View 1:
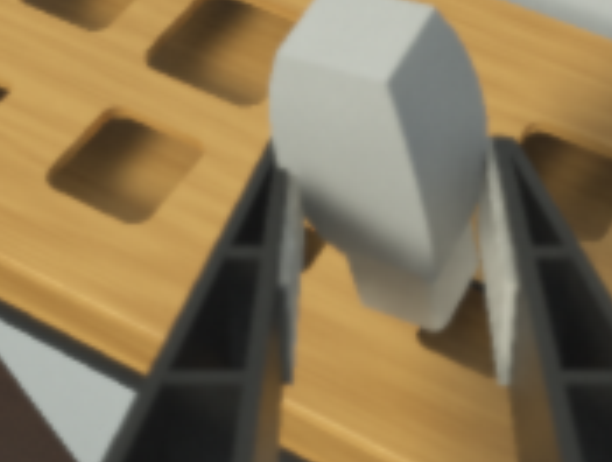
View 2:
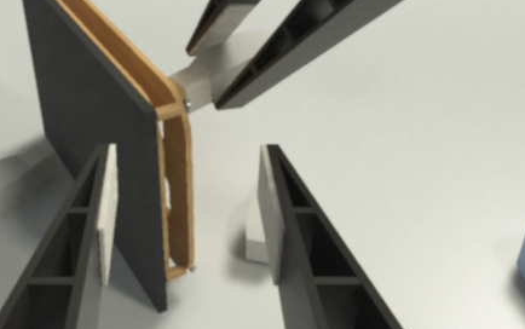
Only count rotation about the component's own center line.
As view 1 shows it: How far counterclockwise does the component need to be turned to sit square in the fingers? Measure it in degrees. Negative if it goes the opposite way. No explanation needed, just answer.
28

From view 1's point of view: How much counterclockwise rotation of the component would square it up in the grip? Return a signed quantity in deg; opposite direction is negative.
28

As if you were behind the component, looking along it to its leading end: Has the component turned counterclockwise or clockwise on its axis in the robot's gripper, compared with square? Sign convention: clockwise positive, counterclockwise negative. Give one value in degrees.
28
